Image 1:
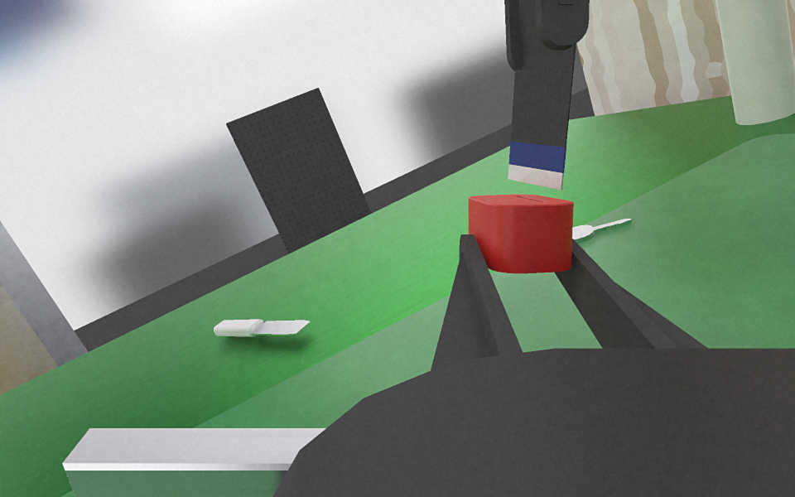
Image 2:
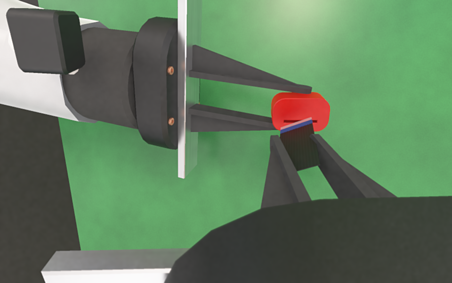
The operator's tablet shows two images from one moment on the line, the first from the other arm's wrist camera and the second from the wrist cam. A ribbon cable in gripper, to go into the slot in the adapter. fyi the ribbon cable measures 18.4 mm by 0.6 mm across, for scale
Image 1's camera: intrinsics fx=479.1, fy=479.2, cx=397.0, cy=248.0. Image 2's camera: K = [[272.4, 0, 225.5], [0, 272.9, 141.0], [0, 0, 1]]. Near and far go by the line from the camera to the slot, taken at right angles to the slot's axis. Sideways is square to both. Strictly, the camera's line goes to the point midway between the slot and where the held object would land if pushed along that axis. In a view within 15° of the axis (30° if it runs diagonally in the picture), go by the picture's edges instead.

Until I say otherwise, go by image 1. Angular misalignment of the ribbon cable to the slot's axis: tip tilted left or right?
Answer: left
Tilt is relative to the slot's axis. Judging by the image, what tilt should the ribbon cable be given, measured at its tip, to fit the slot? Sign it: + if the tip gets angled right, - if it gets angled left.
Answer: 2.8°
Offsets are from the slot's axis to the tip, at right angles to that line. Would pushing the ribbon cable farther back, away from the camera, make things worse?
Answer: No
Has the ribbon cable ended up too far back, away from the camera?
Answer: No
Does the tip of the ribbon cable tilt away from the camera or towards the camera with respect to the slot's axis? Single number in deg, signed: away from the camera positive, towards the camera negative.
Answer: 6.8
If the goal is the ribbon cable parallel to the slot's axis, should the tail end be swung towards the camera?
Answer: no
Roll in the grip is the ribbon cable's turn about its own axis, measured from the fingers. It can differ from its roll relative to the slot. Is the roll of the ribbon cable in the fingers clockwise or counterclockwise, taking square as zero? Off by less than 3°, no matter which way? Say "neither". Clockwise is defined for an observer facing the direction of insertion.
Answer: counterclockwise
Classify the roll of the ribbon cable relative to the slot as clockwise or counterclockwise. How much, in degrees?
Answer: counterclockwise, 23.5°
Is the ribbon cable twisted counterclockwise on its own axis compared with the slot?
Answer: yes
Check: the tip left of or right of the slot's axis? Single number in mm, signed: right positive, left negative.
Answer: 0.6
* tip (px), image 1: x=533, y=184
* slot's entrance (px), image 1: x=530, y=198
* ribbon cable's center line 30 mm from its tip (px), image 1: x=543, y=57
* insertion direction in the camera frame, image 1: [0.02, 0.98, 0.18]
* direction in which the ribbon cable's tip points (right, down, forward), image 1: [0.01, 0.95, 0.30]
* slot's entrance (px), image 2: x=300, y=121
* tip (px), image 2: x=295, y=122
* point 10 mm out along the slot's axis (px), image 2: x=303, y=127
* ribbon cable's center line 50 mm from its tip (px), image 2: x=296, y=162
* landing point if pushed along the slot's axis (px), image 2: x=294, y=120
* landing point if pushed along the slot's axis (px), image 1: x=533, y=199
